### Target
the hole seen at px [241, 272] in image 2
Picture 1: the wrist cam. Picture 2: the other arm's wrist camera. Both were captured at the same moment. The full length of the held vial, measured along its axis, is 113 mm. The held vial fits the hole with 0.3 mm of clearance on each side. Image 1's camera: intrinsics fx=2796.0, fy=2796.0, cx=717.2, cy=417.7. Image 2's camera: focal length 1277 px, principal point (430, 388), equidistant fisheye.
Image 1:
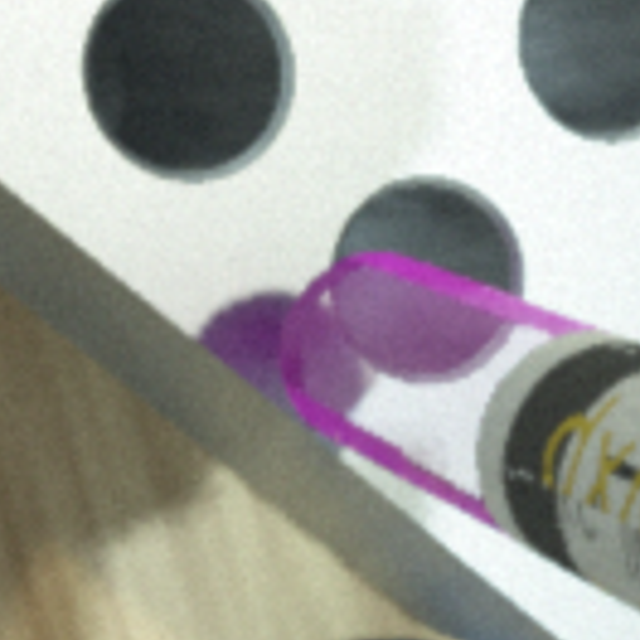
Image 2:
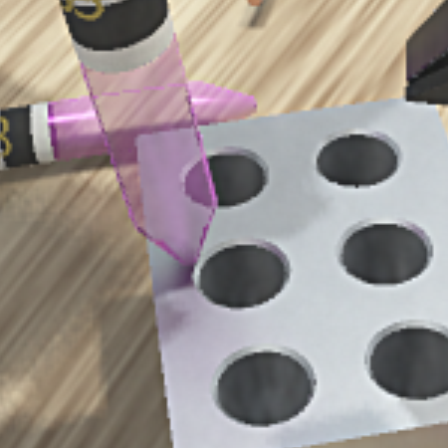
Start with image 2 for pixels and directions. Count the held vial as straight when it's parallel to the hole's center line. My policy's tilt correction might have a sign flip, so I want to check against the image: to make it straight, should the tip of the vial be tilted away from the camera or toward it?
The tip should be tilted toward the camera.
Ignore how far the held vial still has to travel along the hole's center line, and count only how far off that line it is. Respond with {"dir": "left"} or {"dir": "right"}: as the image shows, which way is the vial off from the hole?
{"dir": "left"}
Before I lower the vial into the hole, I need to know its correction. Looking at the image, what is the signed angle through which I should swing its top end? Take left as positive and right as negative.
-5°
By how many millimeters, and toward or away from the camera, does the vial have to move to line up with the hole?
5.8 mm toward the camera.
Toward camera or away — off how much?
5.8 mm away from the camera.
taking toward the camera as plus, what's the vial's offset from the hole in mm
-5.8 mm
